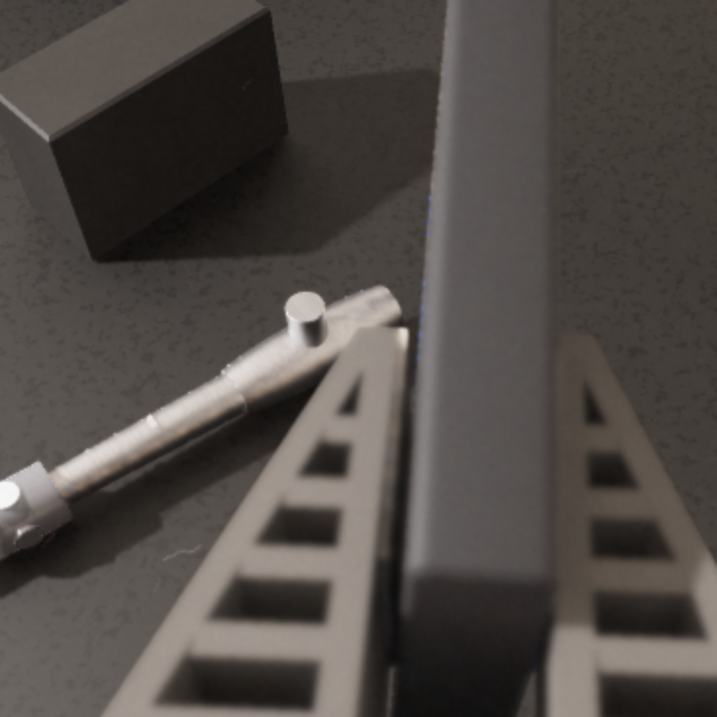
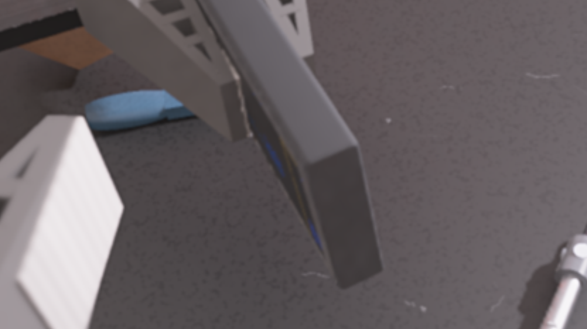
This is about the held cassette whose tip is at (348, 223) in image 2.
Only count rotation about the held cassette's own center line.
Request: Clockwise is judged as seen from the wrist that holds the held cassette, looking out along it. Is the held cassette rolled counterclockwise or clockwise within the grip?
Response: Clockwise
